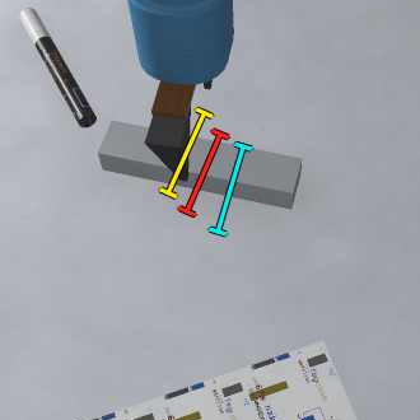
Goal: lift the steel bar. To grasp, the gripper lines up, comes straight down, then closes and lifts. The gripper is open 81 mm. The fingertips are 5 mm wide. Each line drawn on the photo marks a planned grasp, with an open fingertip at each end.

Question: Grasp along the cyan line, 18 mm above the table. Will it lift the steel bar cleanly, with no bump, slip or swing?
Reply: No.
